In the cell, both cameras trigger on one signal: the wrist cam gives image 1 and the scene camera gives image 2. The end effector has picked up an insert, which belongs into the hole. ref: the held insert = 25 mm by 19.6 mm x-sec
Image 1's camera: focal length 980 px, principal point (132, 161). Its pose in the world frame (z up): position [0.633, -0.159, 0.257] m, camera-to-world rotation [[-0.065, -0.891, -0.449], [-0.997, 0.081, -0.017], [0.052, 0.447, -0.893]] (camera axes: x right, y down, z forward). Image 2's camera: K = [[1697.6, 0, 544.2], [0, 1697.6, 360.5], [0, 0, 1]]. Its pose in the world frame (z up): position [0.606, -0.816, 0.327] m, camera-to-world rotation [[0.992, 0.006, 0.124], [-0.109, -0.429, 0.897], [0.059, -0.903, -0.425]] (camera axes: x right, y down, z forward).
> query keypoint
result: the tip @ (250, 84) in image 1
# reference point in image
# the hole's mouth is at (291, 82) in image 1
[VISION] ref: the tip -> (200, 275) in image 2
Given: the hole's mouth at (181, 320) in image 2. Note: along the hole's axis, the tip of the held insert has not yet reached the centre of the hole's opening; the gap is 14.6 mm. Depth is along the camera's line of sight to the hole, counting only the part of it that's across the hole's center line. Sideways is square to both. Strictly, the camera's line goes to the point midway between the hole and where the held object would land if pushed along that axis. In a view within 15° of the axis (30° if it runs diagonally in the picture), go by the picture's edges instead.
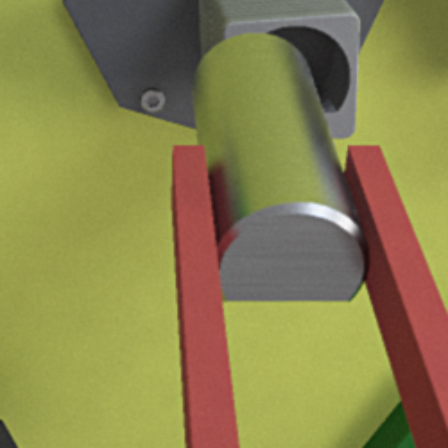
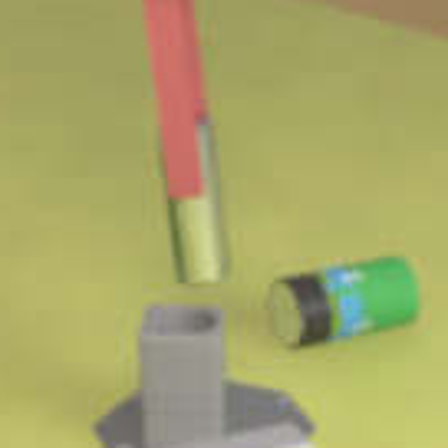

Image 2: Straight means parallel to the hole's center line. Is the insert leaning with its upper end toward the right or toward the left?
Its upper end is leaning toward the left.

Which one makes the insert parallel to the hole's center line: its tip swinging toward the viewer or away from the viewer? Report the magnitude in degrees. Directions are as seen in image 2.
Away, 3.9°

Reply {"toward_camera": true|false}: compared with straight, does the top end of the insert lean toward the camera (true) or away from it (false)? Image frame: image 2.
{"toward_camera": false}
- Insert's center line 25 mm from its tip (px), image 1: (264, 147)
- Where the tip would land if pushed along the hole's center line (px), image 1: (240, 59)
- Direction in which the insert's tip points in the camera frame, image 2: [0.05, 0.92, 0.38]
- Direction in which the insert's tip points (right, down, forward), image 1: [0.00, -0.54, 0.84]
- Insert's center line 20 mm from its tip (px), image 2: (193, 226)

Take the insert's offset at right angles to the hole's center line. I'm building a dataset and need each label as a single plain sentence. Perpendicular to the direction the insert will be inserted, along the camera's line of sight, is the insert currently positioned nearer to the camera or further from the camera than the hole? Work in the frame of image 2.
It is positioned further from the camera.
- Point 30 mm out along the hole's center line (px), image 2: (179, 249)
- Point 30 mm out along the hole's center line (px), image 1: (320, 139)

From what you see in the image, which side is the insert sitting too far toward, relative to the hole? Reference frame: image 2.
The right

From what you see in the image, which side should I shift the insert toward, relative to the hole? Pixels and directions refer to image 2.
The left
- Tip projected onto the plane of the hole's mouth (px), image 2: (201, 309)

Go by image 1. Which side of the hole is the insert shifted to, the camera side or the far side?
The camera side, 10 mm.

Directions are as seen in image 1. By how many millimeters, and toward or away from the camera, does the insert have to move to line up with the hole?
10 mm away from the camera.
